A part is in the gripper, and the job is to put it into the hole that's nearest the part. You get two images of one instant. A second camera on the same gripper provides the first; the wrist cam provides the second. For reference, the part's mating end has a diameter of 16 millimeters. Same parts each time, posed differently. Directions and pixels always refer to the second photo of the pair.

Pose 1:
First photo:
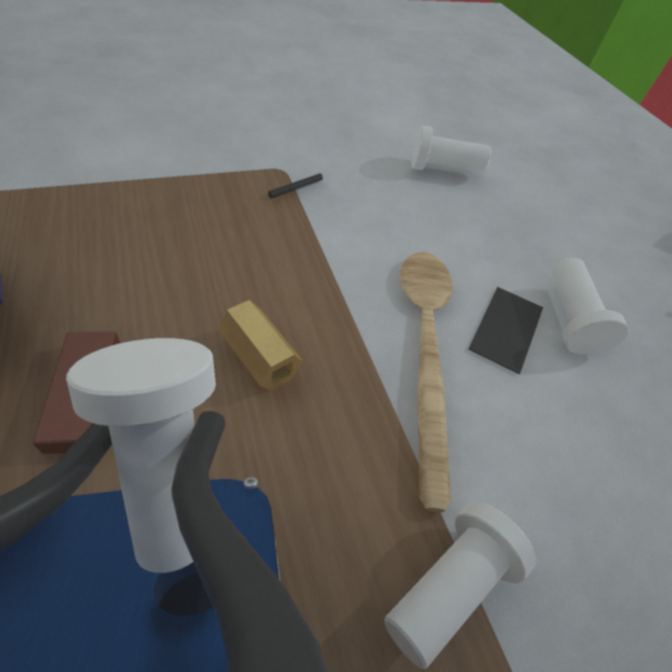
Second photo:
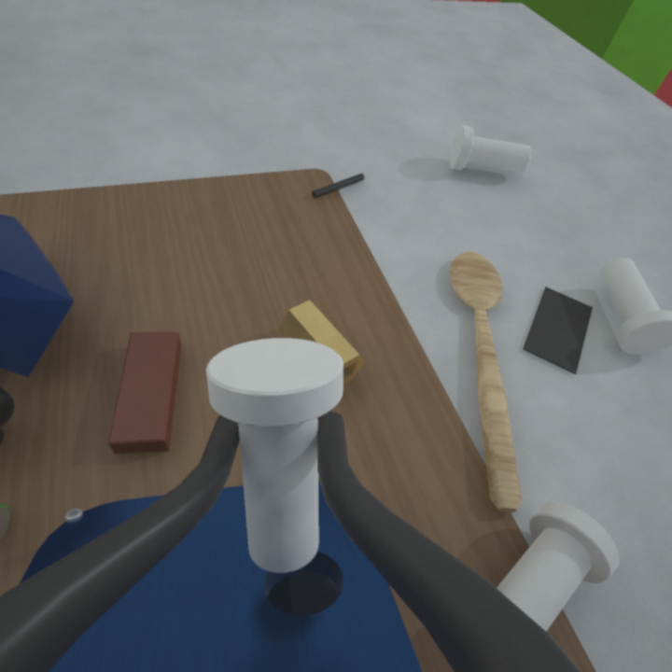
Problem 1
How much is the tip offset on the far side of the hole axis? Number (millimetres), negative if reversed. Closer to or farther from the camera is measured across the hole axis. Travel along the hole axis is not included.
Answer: 1.2
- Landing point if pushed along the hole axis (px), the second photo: (285, 577)

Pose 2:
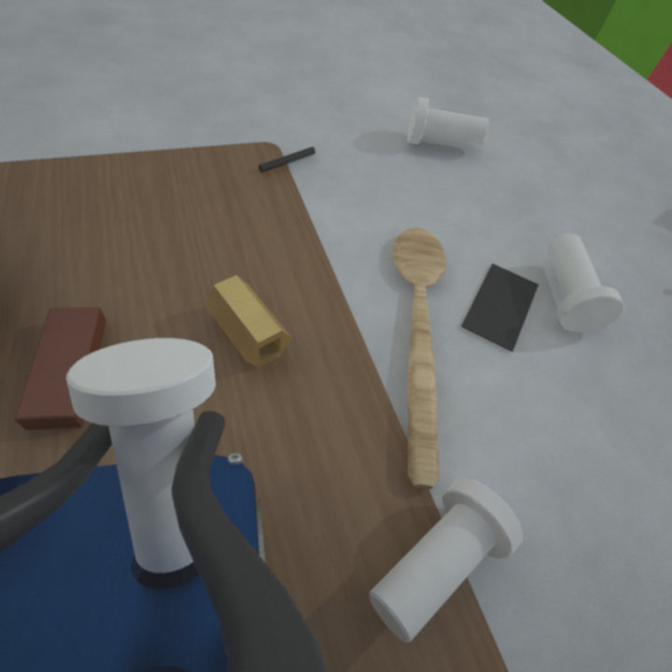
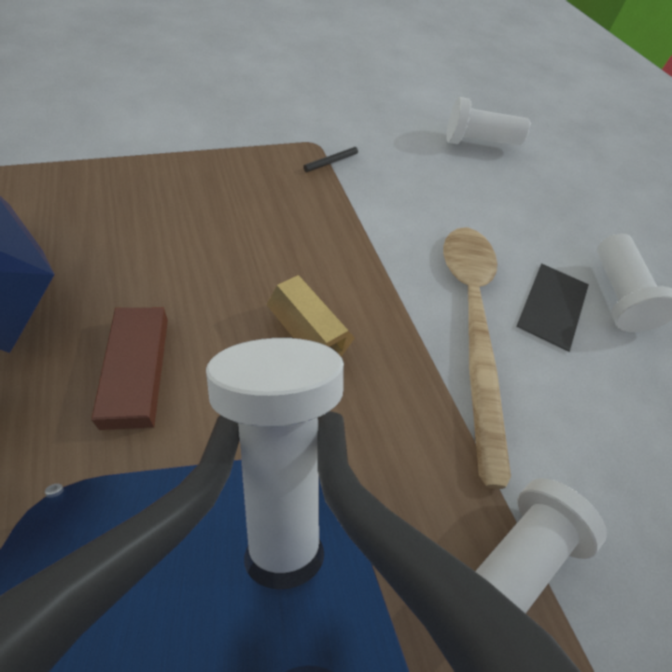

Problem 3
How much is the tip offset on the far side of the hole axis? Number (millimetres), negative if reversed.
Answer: 0.0
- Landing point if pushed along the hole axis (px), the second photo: (284, 554)

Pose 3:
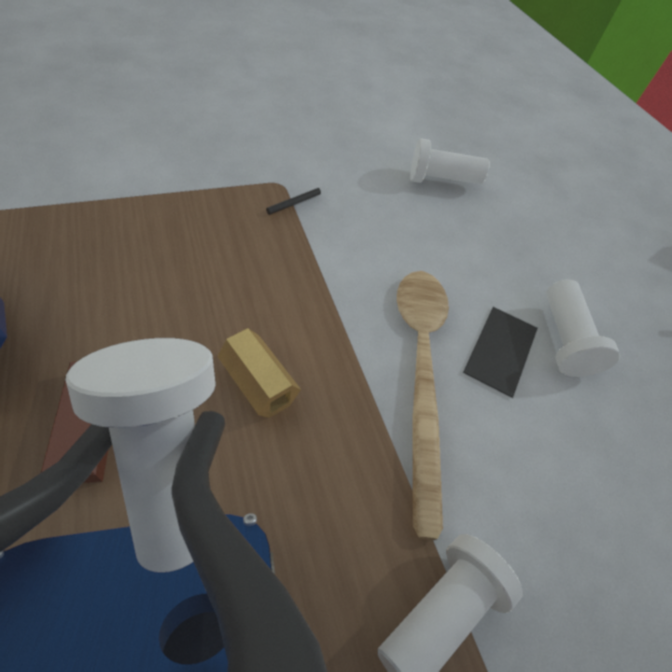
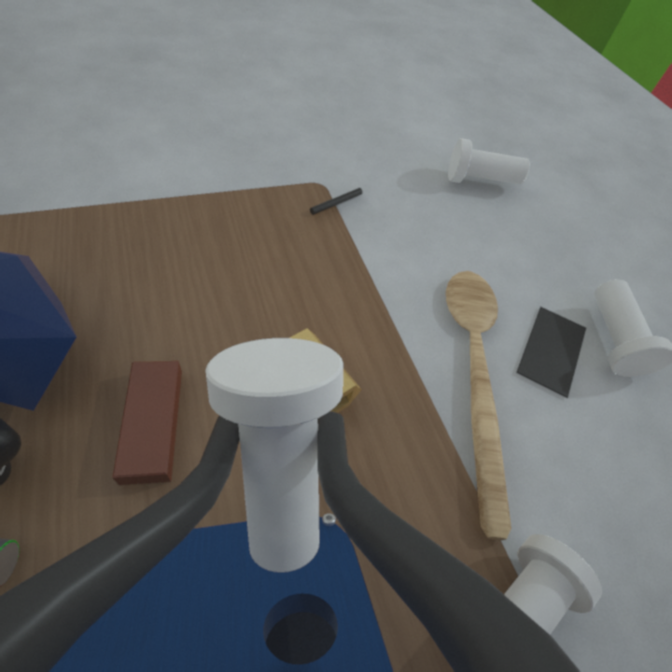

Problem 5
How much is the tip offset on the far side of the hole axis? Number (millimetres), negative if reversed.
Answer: 1.2
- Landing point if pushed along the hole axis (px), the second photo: (288, 622)
